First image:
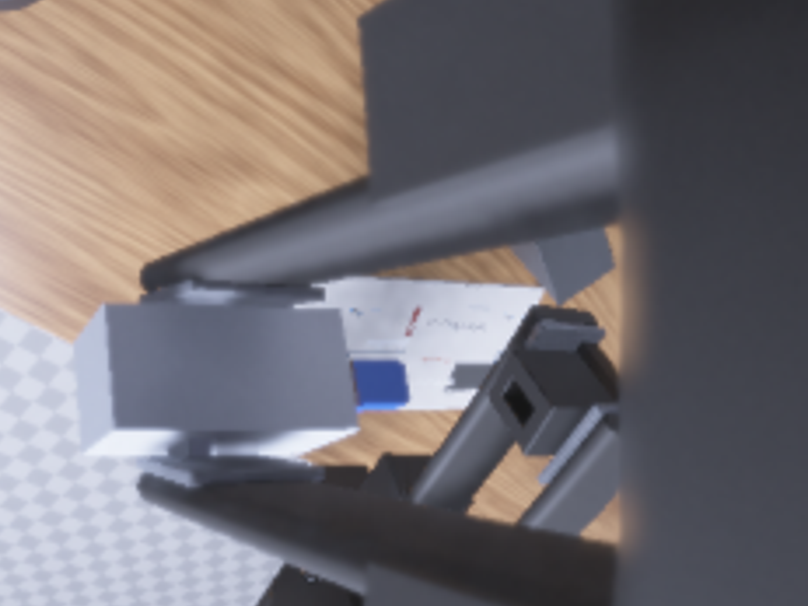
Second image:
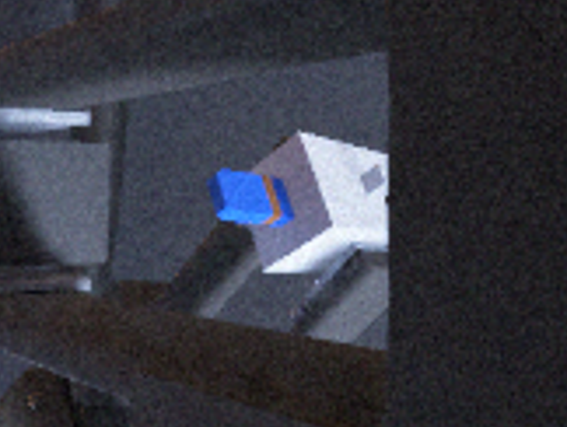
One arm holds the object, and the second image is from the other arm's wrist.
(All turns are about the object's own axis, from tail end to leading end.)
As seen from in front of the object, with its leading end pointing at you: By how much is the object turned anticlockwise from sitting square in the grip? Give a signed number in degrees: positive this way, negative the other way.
-16
